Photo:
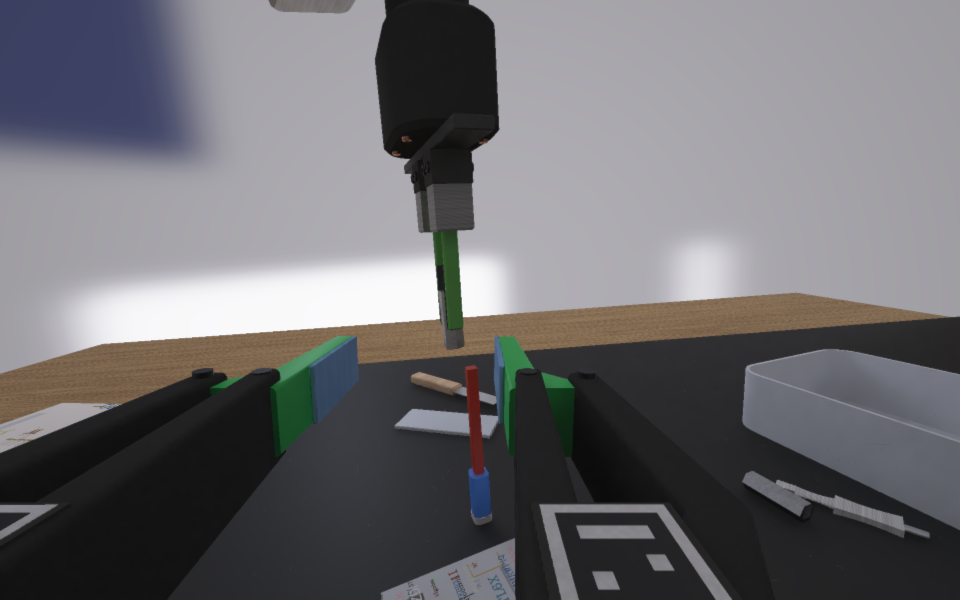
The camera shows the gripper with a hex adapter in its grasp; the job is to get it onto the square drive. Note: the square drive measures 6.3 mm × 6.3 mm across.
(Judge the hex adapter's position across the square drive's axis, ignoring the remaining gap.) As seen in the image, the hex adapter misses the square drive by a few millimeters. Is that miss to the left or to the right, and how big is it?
To the left, 9.2 mm
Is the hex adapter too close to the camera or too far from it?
Too far
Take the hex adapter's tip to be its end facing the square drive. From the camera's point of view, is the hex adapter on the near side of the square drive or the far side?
The far side.
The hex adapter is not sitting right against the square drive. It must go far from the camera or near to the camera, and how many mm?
Near to the camera, by 5.1 mm.
